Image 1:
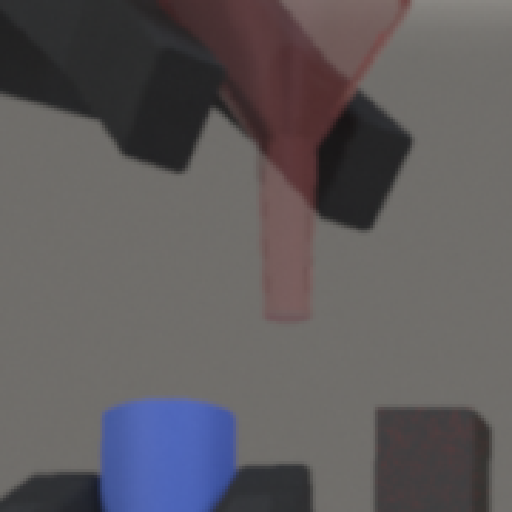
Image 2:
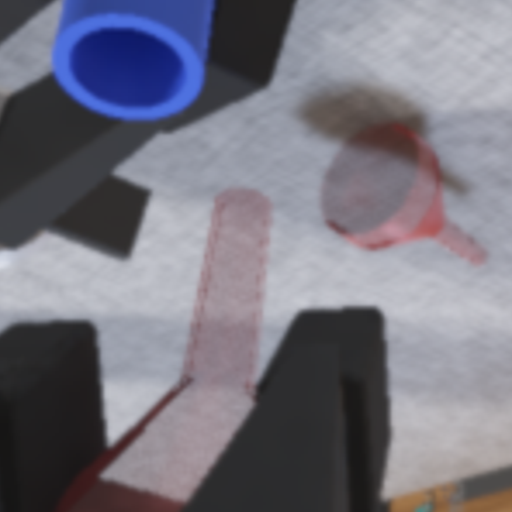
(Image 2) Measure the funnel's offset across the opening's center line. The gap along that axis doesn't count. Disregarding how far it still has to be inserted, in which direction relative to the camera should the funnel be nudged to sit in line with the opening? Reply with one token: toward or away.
toward
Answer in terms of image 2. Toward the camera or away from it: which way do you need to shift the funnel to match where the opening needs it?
Toward
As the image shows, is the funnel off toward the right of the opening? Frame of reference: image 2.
Yes
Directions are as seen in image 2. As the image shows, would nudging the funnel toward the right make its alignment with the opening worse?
Yes
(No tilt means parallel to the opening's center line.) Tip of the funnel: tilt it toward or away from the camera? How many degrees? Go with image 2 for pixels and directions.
Away, 6.5°
